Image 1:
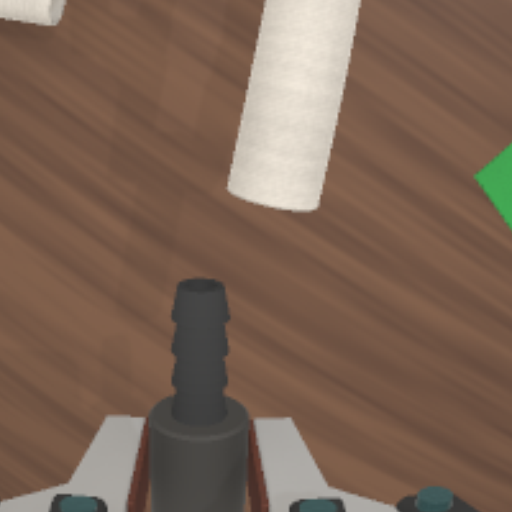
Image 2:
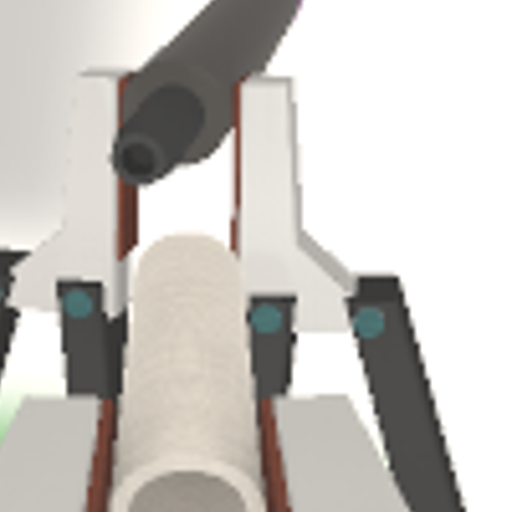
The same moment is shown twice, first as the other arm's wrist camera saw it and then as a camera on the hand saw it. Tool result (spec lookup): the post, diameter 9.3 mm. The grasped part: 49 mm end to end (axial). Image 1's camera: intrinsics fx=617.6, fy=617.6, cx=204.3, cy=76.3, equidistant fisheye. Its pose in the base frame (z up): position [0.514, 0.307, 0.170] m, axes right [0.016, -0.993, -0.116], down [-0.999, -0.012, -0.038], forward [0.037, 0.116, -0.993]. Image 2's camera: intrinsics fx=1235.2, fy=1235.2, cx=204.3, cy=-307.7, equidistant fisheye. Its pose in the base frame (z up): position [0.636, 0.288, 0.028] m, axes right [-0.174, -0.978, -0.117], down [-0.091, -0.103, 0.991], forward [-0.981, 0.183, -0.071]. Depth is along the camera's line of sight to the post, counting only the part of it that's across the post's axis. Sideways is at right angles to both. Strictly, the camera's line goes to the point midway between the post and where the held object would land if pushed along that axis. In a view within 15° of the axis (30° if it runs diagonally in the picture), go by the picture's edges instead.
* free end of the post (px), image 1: (200, 285)
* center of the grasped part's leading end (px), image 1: (272, 198)
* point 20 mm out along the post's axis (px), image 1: (202, 157)
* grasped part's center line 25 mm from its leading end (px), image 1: (309, 17)
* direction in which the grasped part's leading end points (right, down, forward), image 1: [-0.20, 0.98, 0.01]
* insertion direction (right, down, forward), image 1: [-0.01, 1.00, -0.02]
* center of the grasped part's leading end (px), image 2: (188, 279)
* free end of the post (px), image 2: (138, 160)
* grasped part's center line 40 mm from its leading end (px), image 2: (187, 460)
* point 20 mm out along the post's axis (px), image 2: (97, 210)
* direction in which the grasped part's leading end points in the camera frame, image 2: [-0.01, 0.04, 1.00]
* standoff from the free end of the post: 16 mm
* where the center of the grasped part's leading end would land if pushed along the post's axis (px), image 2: (211, 233)
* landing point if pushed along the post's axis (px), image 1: (268, 306)
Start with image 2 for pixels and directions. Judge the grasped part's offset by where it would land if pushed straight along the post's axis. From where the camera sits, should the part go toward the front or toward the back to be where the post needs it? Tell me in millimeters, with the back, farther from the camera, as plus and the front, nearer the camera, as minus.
-4 mm
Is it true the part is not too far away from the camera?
No
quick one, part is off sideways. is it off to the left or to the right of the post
to the right
